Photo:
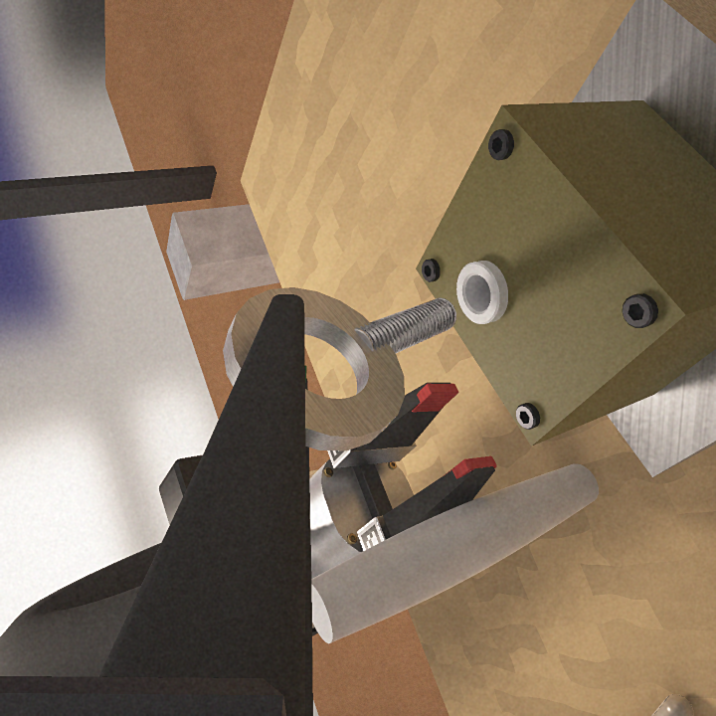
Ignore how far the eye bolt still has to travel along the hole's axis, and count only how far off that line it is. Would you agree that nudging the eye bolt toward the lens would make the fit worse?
No

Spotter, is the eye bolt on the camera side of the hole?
No

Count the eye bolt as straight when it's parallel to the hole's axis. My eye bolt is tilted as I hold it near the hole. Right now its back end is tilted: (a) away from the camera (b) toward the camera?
b

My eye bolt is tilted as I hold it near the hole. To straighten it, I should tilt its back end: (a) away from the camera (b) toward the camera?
a

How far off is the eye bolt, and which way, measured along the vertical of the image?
3 mm toward the bottom

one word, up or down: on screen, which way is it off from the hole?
down

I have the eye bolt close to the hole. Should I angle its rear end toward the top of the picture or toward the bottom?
Top

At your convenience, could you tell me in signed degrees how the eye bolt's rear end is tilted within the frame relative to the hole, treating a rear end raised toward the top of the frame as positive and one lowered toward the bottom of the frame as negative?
-4.5°
